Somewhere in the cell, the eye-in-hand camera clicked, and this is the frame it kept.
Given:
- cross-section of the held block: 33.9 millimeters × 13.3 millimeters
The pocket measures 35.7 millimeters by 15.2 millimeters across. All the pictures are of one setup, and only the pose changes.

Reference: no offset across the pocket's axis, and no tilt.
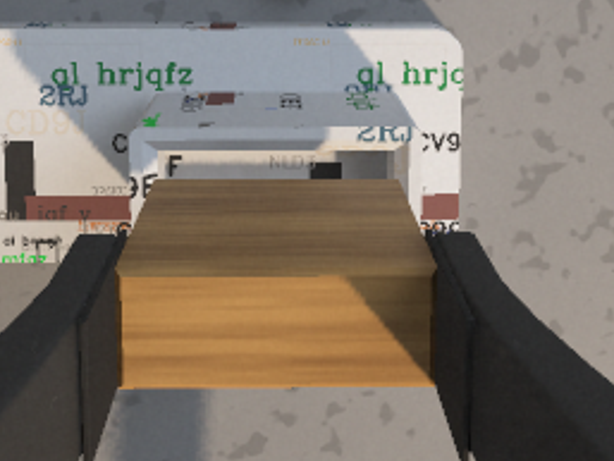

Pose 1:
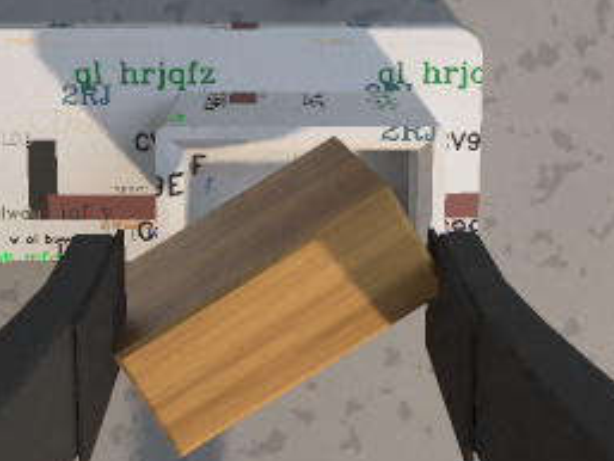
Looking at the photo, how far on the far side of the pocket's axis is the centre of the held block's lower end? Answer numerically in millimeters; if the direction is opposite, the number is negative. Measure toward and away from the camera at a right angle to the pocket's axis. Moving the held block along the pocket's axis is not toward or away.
2
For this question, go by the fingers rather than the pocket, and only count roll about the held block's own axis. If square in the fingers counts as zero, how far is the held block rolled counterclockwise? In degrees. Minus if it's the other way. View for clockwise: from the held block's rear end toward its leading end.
31
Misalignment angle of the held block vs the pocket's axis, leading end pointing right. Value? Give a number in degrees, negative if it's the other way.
-6
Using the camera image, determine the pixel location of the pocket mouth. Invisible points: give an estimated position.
[301, 201]

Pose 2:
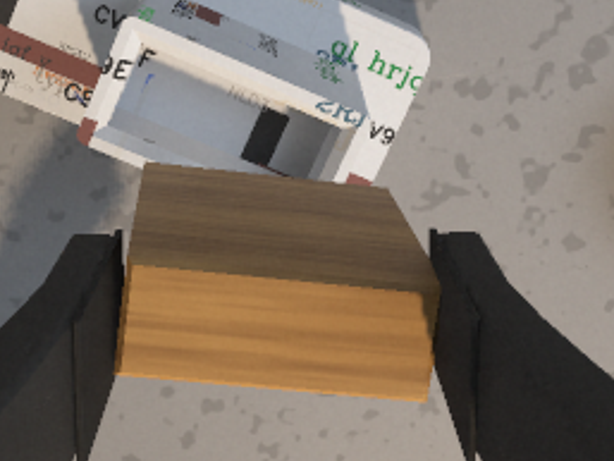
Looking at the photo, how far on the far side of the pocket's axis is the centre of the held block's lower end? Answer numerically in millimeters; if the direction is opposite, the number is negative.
4
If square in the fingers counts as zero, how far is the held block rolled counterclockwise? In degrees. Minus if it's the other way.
-8
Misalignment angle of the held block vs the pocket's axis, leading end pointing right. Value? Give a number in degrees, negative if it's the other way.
-4
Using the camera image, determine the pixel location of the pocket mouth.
[224, 130]

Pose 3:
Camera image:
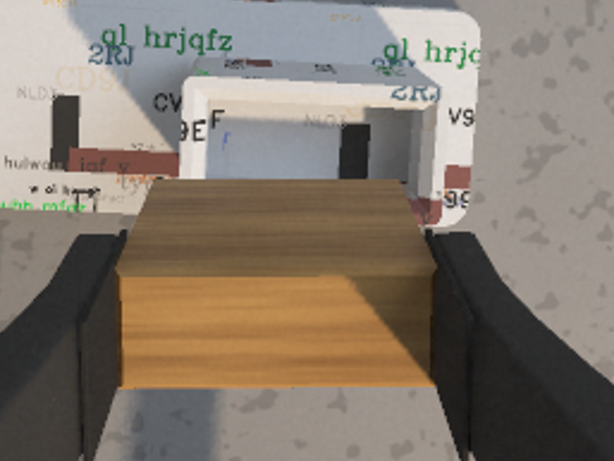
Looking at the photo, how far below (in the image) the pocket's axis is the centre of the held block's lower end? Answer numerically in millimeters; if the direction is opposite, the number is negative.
5
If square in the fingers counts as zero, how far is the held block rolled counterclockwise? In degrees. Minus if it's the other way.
0
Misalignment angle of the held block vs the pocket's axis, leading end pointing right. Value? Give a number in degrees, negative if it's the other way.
1
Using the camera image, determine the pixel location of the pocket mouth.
[314, 151]

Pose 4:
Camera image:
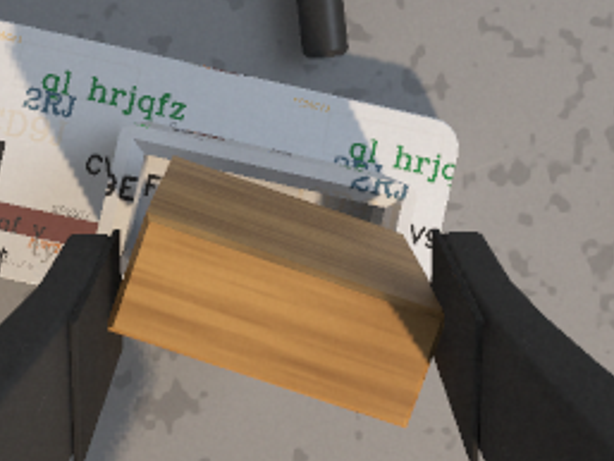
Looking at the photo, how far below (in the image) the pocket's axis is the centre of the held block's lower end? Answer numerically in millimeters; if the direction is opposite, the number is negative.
0
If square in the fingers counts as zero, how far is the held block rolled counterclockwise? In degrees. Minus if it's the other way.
-20
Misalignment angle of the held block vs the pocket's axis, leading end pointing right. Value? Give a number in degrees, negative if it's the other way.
1
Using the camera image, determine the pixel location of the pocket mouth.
[254, 233]

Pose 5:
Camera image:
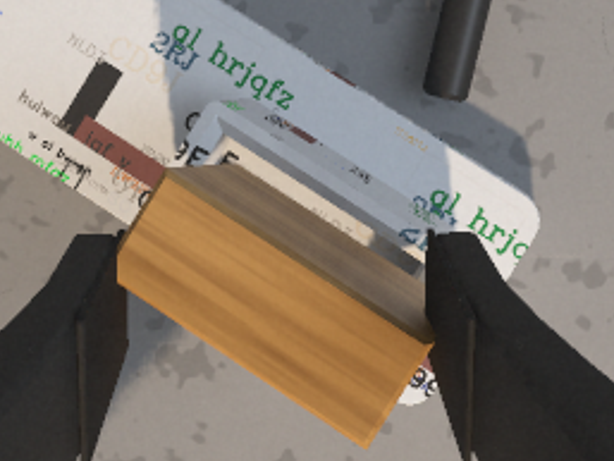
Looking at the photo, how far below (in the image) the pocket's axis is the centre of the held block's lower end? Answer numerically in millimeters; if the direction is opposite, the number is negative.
3
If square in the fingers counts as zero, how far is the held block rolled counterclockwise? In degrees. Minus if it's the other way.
-32
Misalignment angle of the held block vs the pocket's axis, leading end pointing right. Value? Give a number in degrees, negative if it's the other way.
1
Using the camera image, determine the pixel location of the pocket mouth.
[294, 243]

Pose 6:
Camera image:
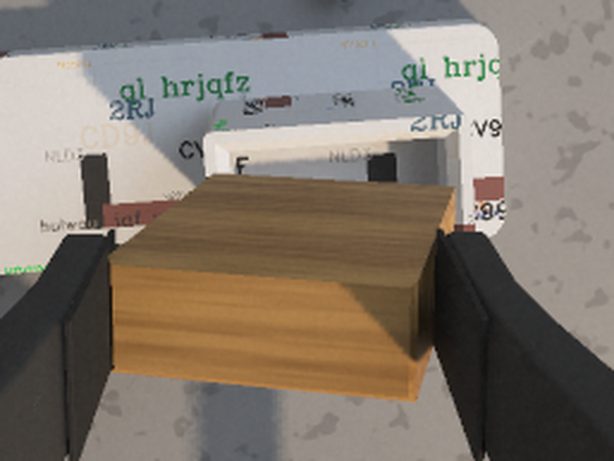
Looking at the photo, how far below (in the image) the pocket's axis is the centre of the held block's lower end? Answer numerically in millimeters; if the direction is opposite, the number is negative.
-2
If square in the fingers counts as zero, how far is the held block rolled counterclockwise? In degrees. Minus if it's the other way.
0
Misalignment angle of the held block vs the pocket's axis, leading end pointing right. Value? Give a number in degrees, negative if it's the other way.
14
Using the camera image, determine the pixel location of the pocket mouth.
[340, 192]

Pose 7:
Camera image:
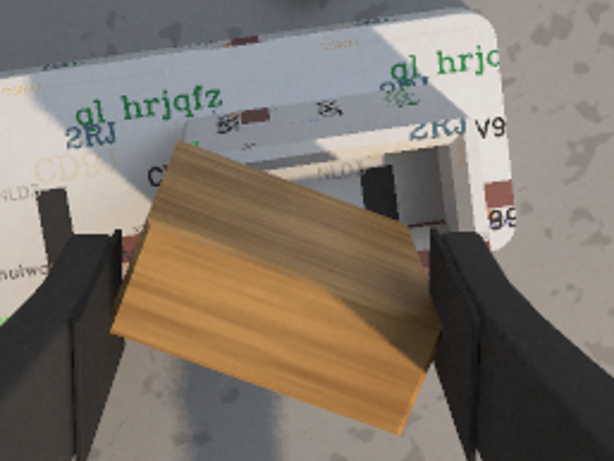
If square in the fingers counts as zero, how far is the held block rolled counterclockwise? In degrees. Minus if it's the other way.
-21
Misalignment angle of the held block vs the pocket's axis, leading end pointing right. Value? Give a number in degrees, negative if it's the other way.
2
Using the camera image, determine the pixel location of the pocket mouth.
[334, 216]
